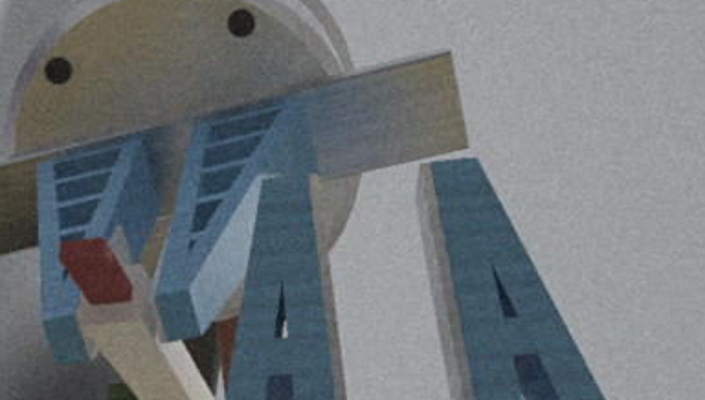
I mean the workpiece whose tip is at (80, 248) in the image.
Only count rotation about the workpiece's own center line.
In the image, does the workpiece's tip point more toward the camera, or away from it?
toward
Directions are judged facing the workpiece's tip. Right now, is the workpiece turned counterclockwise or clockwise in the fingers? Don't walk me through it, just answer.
clockwise
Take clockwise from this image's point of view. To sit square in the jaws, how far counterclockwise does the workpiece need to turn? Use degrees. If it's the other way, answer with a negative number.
7
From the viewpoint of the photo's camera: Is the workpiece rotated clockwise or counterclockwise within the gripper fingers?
clockwise
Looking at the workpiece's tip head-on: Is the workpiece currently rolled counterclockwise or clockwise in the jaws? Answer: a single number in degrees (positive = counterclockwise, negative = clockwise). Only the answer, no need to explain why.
-7
